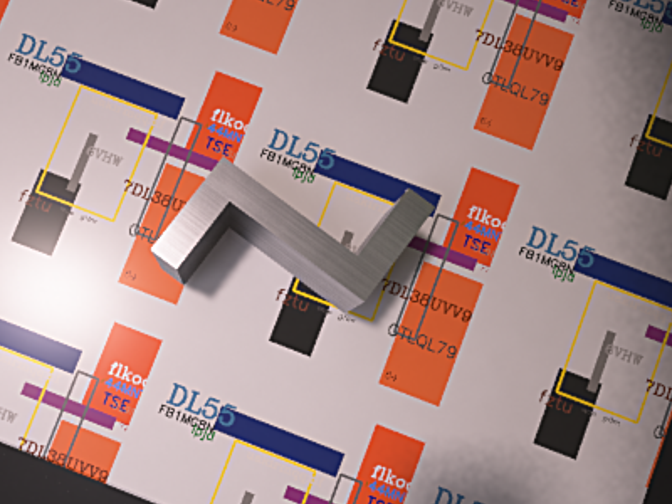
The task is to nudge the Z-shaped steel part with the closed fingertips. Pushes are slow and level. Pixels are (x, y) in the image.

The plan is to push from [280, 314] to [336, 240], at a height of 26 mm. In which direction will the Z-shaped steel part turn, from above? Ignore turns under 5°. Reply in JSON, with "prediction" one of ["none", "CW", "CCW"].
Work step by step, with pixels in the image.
In the image, it goes mostly up.
The center of mass is at [288, 240]. Projected to the push's height, it's at [290, 234].
The push's line passes right of the center of mass.
Pushing up, right of the center of mass, turns it counterclockwise.
Answer: {"prediction": "CCW"}
